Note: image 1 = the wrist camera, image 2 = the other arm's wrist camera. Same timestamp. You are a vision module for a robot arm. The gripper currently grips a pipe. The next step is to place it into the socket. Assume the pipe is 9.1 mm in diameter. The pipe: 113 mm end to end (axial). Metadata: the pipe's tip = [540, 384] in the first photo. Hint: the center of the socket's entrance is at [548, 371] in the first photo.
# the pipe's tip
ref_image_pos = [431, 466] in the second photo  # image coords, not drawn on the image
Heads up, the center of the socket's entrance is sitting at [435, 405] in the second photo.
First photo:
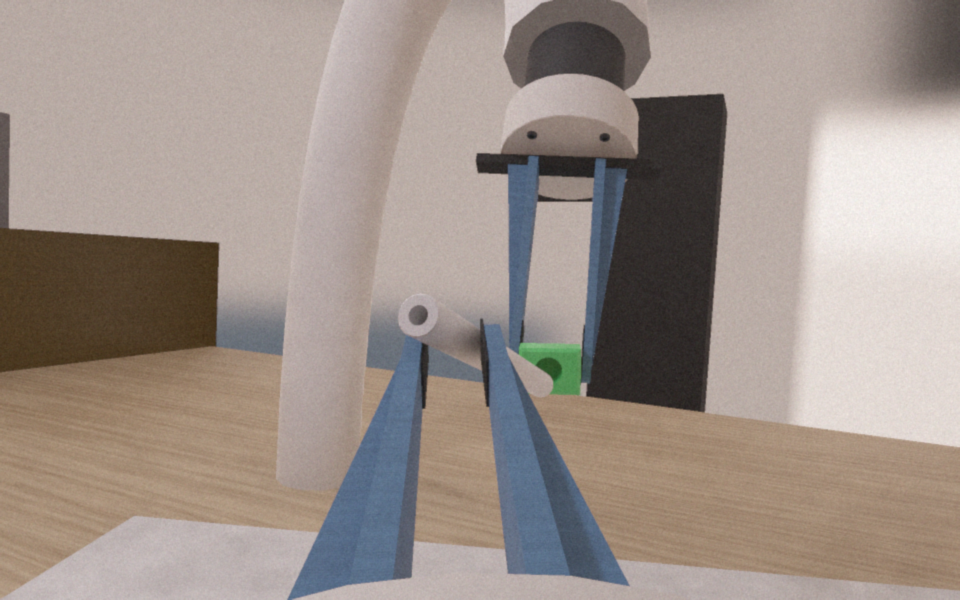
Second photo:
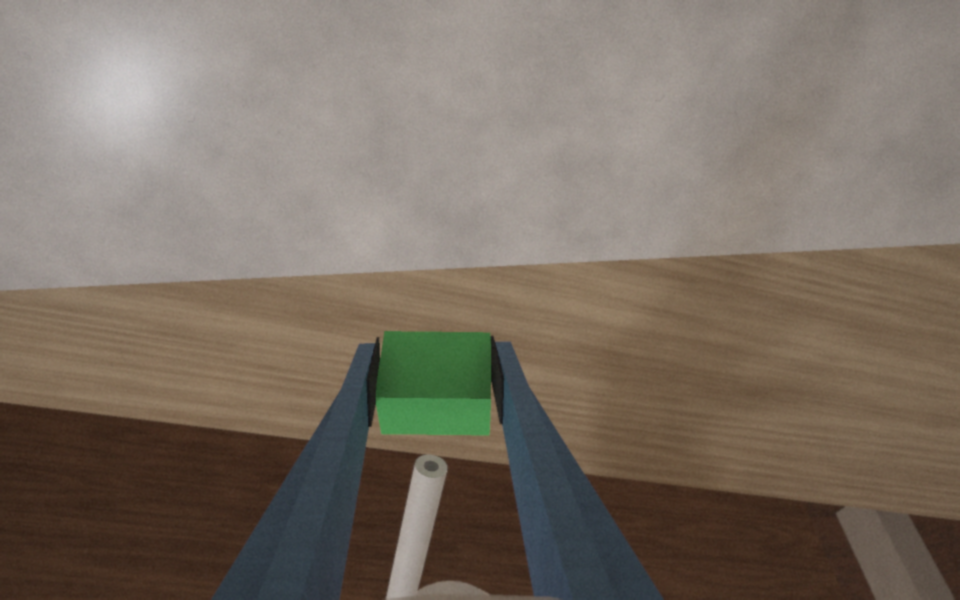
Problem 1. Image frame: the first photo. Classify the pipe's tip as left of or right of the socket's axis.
left

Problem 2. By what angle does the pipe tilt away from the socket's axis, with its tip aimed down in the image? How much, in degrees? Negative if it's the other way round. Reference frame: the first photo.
18

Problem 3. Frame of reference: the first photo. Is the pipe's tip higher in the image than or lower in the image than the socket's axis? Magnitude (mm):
higher, 0.2 mm

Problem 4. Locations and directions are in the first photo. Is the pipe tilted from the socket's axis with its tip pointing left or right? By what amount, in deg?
right, 11°

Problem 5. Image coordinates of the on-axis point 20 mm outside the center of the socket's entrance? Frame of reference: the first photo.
[547, 380]

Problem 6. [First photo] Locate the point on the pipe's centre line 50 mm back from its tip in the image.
[503, 363]

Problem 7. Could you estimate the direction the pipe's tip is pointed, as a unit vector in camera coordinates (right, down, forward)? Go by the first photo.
[0.30, 0.24, 0.92]

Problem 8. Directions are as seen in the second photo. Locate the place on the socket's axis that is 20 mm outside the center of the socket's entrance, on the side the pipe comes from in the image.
[438, 448]

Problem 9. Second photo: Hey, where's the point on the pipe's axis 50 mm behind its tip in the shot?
[403, 585]

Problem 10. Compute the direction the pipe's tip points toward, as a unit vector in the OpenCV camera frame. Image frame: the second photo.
[0.21, -0.86, -0.46]

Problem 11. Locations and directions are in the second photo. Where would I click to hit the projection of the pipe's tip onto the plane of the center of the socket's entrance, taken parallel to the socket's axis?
[426, 405]

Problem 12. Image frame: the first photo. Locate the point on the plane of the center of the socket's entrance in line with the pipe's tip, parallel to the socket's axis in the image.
[542, 370]
